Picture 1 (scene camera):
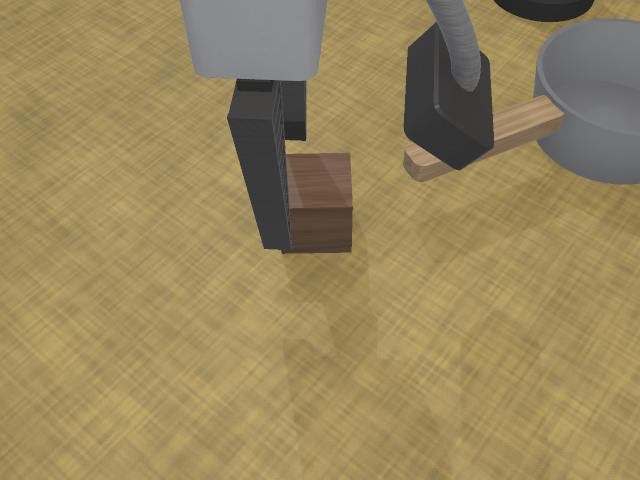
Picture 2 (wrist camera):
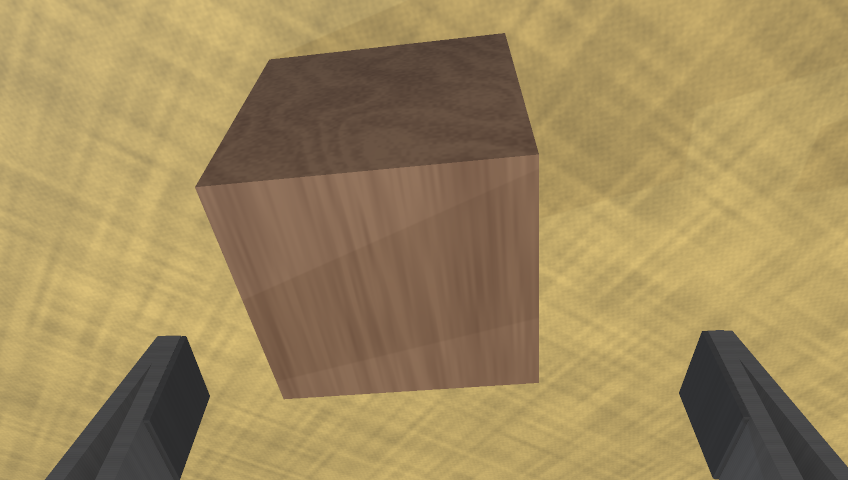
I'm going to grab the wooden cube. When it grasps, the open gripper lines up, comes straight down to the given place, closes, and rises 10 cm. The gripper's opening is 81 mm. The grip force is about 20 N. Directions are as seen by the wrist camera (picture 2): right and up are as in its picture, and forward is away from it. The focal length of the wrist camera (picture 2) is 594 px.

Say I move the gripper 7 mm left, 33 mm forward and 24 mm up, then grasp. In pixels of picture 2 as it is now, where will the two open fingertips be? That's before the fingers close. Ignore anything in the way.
[223, 227] and [588, 222]

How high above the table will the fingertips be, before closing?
2 mm

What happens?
It's held firmly, and lifts cleanly.

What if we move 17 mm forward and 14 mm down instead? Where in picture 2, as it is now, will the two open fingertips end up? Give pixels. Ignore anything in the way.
[231, 422] and [650, 420]

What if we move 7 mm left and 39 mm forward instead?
[231, 331] and [581, 327]

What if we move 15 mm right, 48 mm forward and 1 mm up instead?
[333, 319] and [663, 316]

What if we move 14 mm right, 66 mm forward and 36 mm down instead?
[338, 444] and [632, 442]

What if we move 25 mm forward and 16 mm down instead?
[244, 417] and [635, 414]
